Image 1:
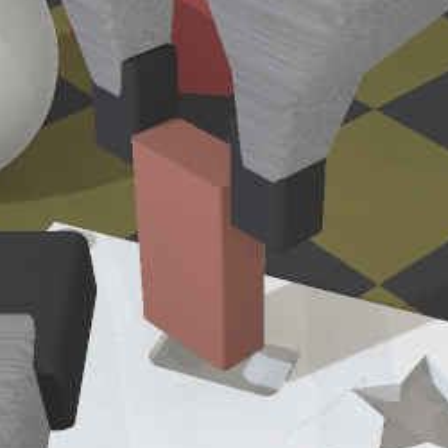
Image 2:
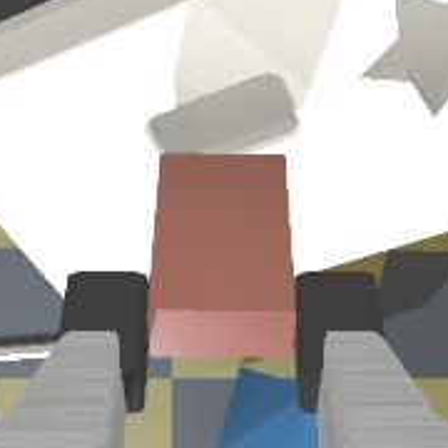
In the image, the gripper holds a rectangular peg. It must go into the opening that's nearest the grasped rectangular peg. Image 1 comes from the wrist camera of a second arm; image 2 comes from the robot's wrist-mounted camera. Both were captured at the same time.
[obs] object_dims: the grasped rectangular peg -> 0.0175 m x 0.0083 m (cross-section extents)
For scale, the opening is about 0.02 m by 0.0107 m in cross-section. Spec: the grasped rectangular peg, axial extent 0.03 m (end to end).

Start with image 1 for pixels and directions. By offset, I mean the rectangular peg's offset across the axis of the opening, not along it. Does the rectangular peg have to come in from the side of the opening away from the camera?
No
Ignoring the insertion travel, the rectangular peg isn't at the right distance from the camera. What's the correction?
Move it farther from the camera.
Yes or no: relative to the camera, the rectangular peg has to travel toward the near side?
No
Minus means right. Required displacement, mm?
-3.0 mm
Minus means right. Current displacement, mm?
3.0 mm
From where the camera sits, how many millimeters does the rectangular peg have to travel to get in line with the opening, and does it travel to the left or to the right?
3.0 mm, to the right
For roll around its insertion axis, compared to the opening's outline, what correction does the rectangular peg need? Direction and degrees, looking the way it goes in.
Counterclockwise 23°
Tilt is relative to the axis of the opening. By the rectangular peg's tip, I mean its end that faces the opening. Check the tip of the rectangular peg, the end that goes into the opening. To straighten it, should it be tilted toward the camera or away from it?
Away from it
